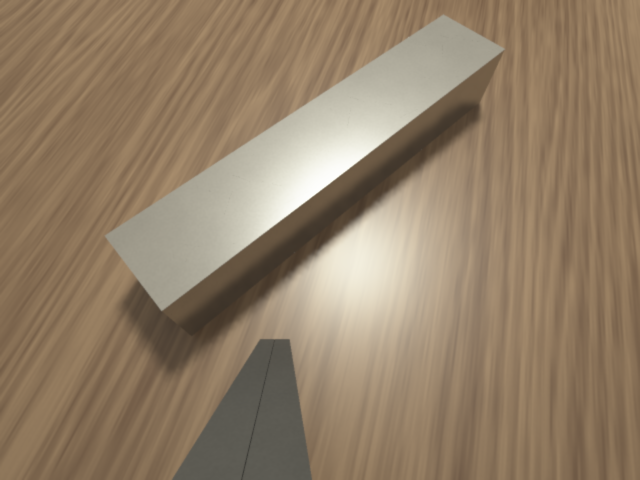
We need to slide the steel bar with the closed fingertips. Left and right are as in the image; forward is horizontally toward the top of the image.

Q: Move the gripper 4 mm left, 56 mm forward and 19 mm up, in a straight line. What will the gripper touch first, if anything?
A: The steel bar

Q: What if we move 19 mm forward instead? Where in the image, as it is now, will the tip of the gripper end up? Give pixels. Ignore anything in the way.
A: (278, 291)
